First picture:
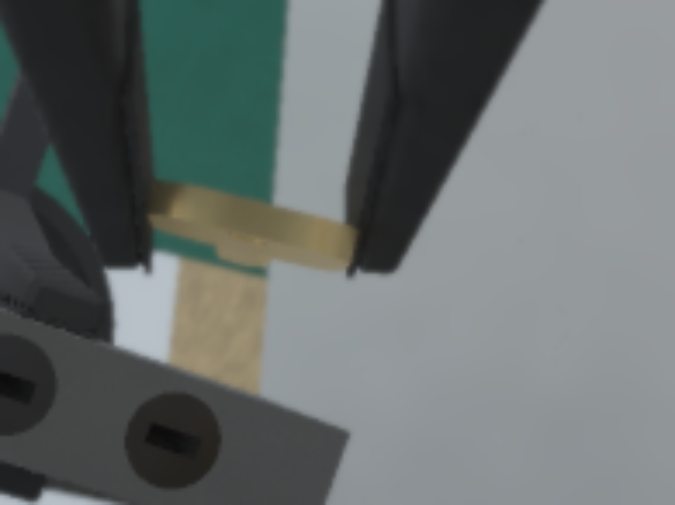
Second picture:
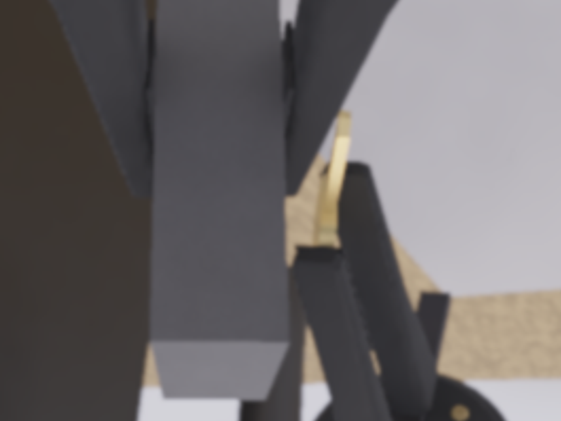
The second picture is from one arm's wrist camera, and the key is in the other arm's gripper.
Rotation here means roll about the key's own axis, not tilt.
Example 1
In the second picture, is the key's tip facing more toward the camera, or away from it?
Toward
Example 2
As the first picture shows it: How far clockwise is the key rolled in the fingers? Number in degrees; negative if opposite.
13
